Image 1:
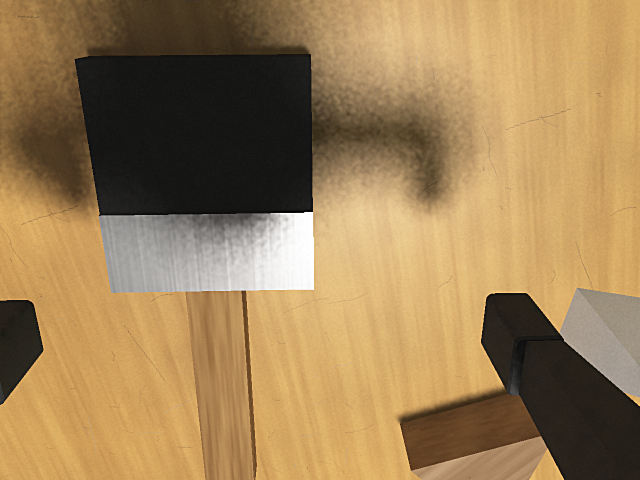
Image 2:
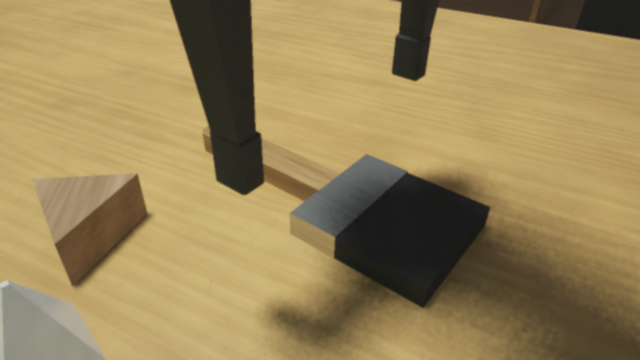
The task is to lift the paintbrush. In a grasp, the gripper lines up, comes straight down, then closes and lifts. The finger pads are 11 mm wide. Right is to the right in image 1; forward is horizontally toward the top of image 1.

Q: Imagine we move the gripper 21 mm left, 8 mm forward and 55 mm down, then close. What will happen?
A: It's held firmly, and lifts cleanly.

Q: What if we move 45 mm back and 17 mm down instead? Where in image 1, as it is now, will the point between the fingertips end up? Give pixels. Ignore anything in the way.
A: (273, 432)

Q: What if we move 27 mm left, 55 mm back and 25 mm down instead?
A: (188, 441)
